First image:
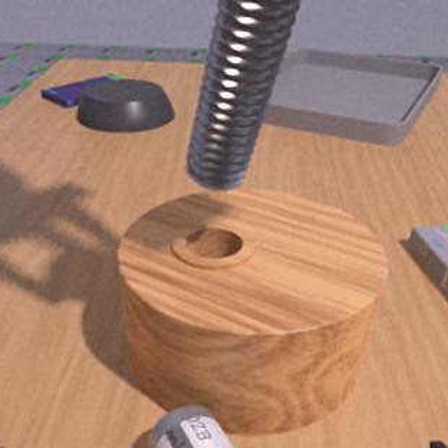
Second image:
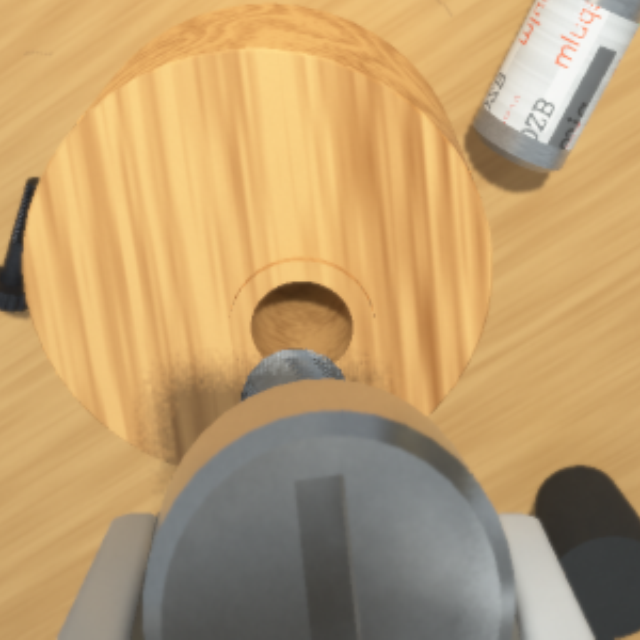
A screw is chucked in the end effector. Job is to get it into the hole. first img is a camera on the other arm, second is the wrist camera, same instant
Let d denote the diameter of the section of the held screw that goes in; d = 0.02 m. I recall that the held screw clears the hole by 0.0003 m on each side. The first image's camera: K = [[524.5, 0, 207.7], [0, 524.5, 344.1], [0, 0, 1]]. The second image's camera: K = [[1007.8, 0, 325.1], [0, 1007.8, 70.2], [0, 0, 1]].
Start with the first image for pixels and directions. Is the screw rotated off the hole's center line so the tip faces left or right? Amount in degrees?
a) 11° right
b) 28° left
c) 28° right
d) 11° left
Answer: d
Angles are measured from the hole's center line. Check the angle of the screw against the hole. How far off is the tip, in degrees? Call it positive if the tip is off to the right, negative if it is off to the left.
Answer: -11°
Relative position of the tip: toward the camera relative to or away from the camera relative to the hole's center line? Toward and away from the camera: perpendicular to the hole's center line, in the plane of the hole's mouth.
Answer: Away
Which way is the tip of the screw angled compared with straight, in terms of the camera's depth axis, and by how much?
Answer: Away from the camera, 15°
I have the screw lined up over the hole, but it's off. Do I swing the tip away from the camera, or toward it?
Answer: Toward the camera.
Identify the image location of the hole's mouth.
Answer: (213, 242)
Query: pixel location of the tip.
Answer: (214, 171)
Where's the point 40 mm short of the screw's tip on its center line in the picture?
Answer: (247, 47)
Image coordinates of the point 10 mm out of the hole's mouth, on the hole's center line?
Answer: (214, 216)
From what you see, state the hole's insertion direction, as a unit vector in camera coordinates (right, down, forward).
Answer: [-0.01, 0.75, 0.66]
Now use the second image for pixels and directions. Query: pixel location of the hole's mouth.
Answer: (301, 328)
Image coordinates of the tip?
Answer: (295, 403)
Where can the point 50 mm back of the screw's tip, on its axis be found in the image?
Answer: (313, 505)
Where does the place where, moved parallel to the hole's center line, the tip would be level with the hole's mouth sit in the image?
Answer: (298, 331)
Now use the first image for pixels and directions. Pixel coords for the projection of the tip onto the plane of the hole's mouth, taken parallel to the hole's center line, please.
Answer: (213, 241)
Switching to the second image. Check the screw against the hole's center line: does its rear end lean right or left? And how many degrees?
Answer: Right, 4°
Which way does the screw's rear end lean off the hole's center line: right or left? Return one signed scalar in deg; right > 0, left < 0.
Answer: 4
